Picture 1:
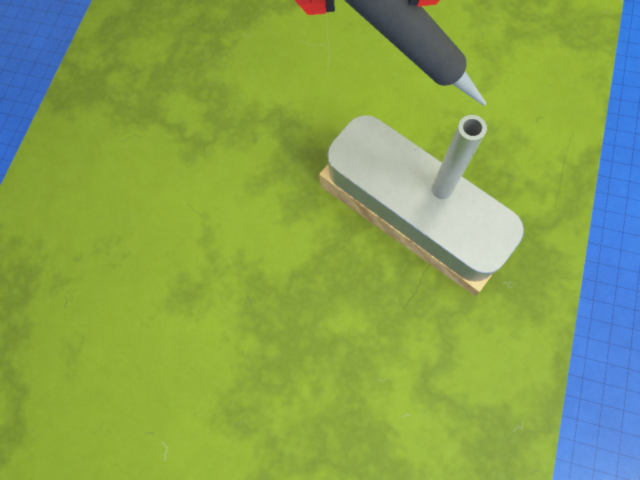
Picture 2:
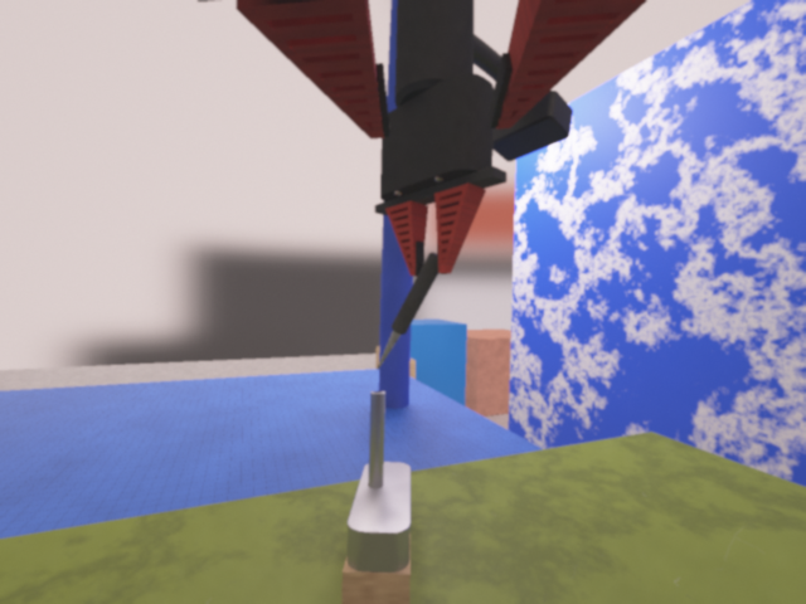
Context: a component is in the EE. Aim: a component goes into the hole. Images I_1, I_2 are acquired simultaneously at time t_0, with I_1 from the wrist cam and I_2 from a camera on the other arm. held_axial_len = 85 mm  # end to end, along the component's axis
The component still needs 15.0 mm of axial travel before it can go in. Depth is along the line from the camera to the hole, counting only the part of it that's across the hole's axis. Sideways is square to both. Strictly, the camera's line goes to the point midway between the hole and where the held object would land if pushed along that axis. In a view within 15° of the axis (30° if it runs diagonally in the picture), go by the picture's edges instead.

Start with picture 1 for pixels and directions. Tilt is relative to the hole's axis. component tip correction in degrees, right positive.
-24

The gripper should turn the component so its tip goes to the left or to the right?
So the tip goes to the left.

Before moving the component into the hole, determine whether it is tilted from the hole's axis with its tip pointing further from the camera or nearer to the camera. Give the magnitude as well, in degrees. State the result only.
further, 23°

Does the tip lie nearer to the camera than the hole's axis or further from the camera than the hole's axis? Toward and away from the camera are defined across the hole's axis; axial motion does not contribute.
further

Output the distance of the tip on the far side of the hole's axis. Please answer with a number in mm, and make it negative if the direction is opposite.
+1
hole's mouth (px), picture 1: (472, 127)
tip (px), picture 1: (484, 103)
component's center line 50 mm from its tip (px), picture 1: (422, 40)
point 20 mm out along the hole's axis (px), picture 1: (487, 97)
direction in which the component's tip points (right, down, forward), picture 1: [0.56, 0.10, 0.82]
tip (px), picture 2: (377, 369)
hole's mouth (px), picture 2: (377, 392)
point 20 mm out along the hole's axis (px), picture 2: (378, 361)
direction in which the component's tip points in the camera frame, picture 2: [-0.44, 0.84, 0.31]
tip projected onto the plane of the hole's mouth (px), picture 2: (376, 392)
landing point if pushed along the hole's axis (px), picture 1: (473, 125)

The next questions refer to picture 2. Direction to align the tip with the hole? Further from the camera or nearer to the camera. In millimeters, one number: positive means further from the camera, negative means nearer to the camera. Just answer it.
0

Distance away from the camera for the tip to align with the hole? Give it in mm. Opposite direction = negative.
0
